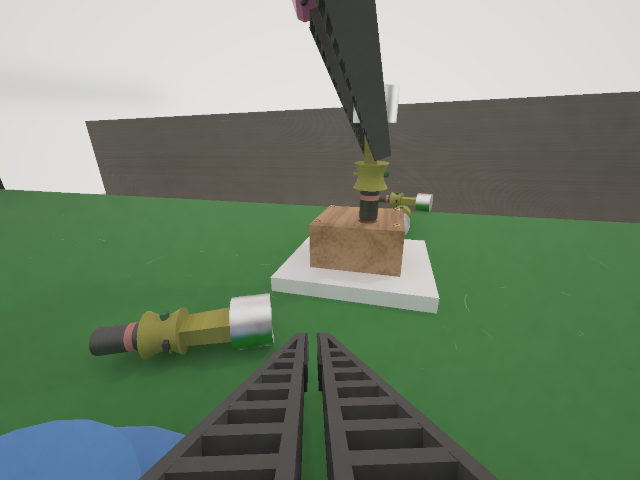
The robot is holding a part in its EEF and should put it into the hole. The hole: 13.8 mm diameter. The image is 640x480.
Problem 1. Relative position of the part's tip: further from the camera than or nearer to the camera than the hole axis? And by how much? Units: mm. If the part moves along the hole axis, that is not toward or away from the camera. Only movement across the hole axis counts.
Hard to tell from this view: somewhere between 12.0 mm nearer and 0.0 mm. I'd look again from closer, or from another side.
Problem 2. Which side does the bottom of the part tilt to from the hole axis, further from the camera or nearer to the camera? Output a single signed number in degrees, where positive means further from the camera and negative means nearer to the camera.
+4
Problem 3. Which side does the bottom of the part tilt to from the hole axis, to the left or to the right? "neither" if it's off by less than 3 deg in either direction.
neither
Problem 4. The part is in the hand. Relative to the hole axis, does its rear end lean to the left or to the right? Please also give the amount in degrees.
right, 1 deg
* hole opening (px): [367, 220]
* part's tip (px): [368, 218]
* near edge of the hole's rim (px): [367, 223]
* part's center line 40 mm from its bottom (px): [371, 160]
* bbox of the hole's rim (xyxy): [358, 218, 376, 223]
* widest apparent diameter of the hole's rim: 19 px
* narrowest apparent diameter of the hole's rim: 5 px
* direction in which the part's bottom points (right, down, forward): [0.01, 0.92, 0.40]
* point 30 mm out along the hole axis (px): [369, 179]
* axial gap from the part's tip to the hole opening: 3.2 mm
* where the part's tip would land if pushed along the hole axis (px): [367, 222]
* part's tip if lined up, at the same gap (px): [367, 216]
